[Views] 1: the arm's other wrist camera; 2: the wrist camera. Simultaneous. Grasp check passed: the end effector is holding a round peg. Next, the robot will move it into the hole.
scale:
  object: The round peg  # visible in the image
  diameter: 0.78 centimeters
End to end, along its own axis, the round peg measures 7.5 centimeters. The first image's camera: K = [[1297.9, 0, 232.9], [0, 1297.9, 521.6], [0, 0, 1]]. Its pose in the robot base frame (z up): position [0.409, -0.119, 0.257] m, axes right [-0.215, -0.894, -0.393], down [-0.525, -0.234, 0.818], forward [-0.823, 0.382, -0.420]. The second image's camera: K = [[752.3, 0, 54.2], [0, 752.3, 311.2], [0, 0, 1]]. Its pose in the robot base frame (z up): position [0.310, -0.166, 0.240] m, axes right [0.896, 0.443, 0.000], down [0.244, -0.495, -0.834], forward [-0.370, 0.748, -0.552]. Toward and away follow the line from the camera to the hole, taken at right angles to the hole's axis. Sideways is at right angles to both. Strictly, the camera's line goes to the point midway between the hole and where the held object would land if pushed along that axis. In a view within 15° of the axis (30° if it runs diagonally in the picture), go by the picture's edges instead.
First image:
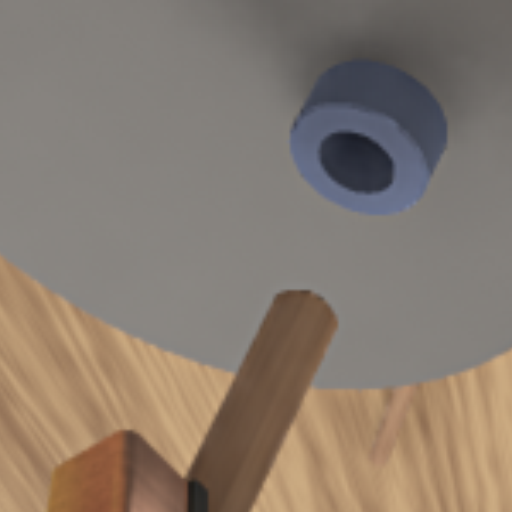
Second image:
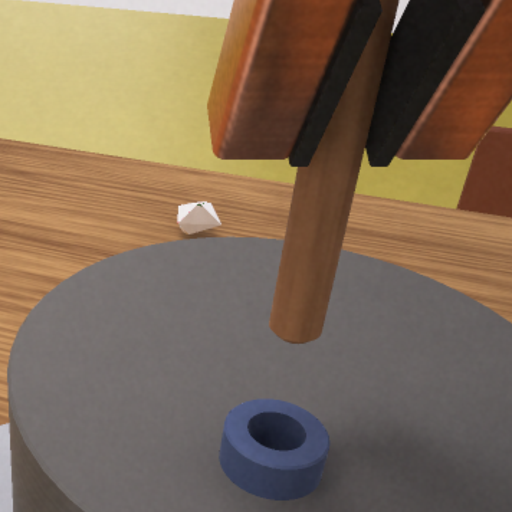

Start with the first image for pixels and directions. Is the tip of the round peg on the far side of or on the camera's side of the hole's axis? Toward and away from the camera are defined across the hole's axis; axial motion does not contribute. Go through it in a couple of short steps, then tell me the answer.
The first image: leading end at (309, 305), hole at (356, 163)
The second image: leading end at (293, 334), hole at (276, 430)
Let g be the gap along the axis, d the offset away from the first image's camera, and s the offset to the right in the first image
s ≈ 2.5 mm
In the first image it looks 15.8 mm out along the axis: 0.76 g + 0.66 d - 0.01 s = 15.8
In the second image it looks -0.6 mm across the axis (right is positive): -0.85 d - 0.52 s = -0.6
Solving: g = 21.5 mm, d = -0.8 mm
So: camera's side
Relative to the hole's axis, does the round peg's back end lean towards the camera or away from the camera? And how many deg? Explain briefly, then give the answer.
If it were straight, the round peg would be seen about 55° from end-on
It's seen about 55° from end-on
Its back end leans 55 - 55 = 0°
So: 0°
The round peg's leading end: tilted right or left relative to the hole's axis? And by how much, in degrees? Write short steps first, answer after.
Leading end at (309, 305)
20 mm back along its center line: (240, 448)
If it were straight, that would be at (239, 447)
The difference has a component of 1.0 px right
At about 9.55 px/mm, that's 1.0 / 9.55 = 0.1 mm
Its back end leans asin(0.1 / 20) = 0° that way
So: 0°
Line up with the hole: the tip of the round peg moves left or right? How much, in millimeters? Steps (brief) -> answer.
Leading end at (309, 305), hole at (356, 163)
Gap along the axis ≈ 21.6 mm
Pushed straight in, it lands at (377, 168)
Its miss has a component of 20.8 px right
Scale that way ≈ 8.44 px/mm
Offset = 20.8 / 8.44 = 2.5 mm
So: 2.5 mm left
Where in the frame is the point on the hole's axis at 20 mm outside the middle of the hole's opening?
(293, 288)
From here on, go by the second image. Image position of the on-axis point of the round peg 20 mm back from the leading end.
(318, 215)
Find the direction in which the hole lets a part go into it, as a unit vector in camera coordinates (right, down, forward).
[0.00, 0.83, 0.55]
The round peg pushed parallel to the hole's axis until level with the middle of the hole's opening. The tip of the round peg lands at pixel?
(271, 439)
